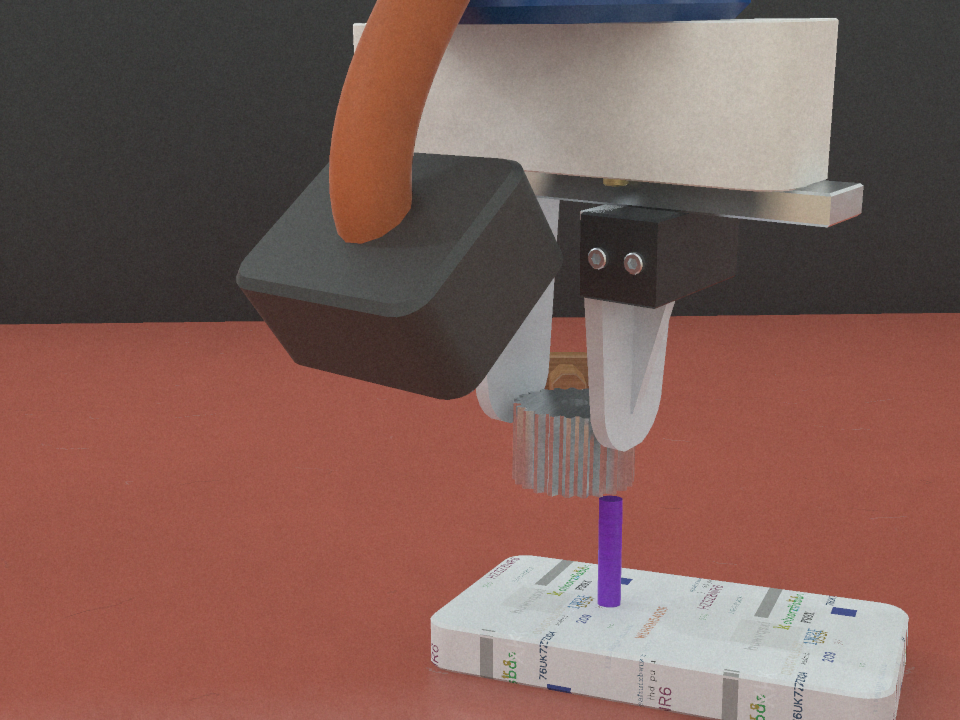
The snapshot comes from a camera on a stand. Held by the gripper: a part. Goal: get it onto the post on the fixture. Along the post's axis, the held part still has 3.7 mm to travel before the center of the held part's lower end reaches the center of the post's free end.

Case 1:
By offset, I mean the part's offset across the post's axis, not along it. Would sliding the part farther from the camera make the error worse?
Yes
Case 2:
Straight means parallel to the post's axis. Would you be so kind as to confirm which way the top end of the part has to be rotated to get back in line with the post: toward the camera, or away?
Away
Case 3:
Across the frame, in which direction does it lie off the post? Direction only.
left
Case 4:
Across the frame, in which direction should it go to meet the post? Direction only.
right
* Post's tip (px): (610, 498)
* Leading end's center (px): (572, 478)
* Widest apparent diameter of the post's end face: 23 px
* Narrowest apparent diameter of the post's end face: 6 px
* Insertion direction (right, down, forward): [0.00, 0.99, 0.15]
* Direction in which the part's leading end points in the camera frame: [-0.01, 0.98, 0.21]
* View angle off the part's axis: 72 deg
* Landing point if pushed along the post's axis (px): (572, 494)
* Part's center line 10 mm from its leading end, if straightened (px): (573, 435)
